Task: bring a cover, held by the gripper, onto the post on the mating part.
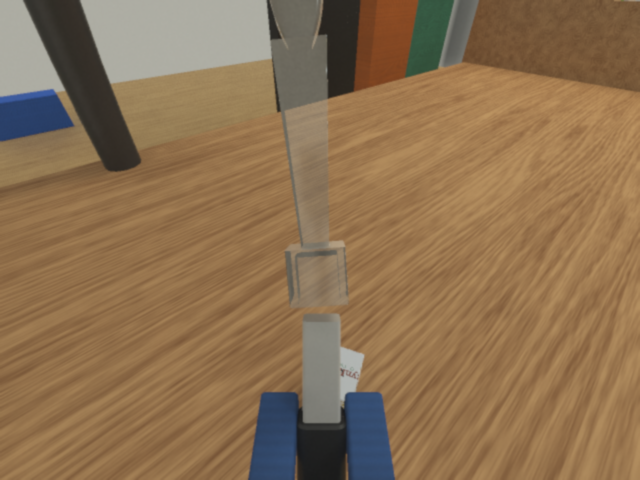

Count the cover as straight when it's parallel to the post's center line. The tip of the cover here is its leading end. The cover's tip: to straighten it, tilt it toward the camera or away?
Toward, by 5°.
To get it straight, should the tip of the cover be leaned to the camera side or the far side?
Lean it 5° to the camera side.
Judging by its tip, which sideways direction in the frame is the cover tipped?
Right
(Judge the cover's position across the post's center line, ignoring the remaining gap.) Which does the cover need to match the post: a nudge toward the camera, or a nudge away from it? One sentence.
It needs a nudge away from the camera.
